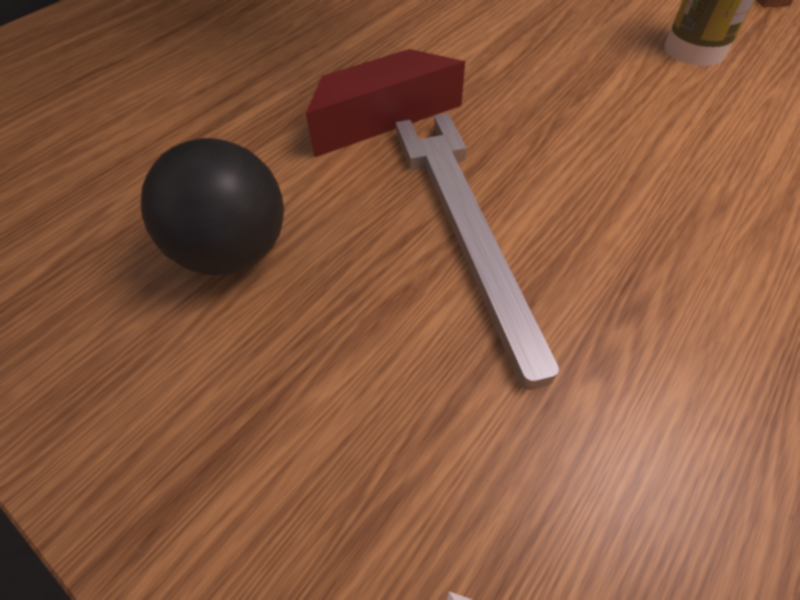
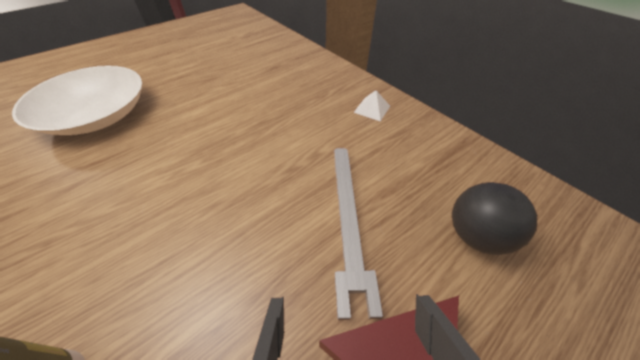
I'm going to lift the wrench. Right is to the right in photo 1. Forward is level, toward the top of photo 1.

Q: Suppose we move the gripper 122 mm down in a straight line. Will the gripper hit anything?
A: Yes.
